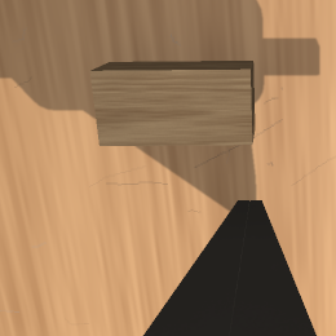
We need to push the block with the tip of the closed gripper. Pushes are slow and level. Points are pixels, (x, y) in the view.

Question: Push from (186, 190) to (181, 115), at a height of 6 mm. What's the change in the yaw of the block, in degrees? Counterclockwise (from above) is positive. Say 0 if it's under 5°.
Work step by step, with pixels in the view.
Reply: In the view, it goes mostly up.
The center of mass is at (178, 102).
The push's line passes through the center of mass.
Pushing up, through the center of mass, slides it with almost no turn.
Answer: 0
